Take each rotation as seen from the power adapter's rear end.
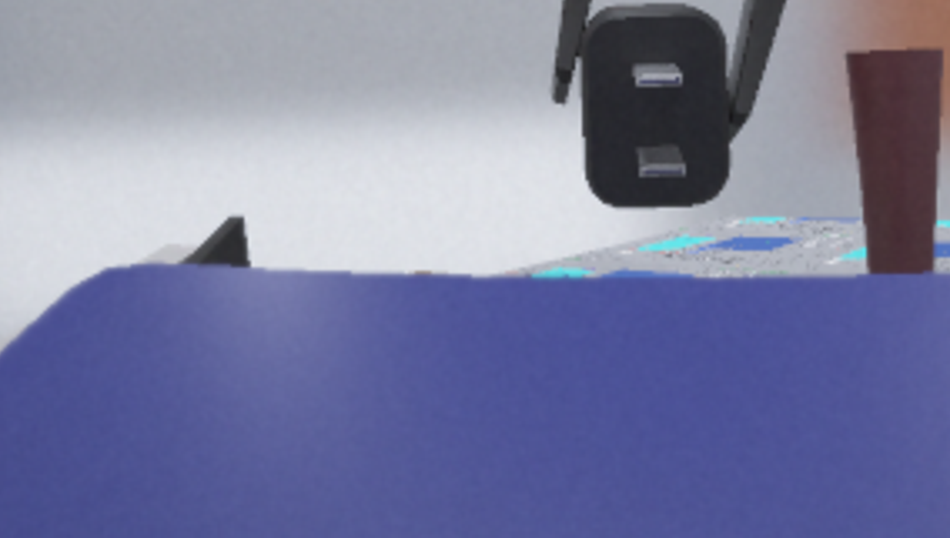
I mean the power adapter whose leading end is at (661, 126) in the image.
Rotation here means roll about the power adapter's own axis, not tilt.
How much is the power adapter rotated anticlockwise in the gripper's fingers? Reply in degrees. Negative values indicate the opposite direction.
-16
